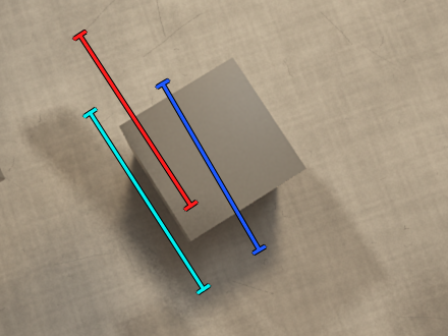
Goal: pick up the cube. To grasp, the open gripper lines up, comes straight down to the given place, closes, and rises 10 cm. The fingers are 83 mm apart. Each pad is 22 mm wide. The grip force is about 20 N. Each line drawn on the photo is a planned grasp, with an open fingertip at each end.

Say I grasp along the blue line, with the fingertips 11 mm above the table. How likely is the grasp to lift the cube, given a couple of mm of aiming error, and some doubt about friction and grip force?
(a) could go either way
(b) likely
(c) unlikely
b
